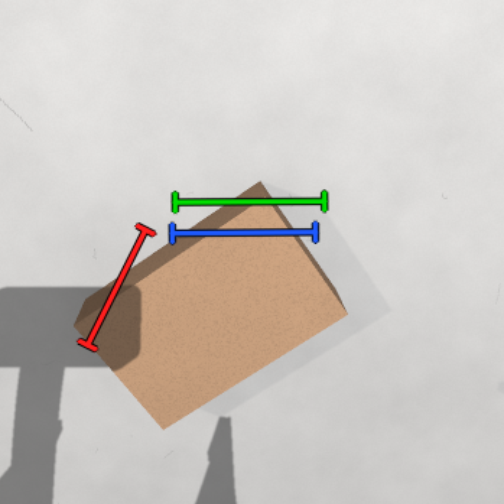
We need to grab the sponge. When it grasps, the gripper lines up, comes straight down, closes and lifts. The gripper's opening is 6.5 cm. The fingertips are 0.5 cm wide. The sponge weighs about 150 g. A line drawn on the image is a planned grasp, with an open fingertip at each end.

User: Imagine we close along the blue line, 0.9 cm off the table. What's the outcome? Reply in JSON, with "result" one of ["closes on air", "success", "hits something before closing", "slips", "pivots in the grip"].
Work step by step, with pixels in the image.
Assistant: Open fingertips: (172, 233) and (315, 232)
Way in: clear.
The fingers overlap it by 1.9 cm from their tips.
They meet a corner or a slope.
That's too steep for friction to hold.
Answer: {"result": "slips"}
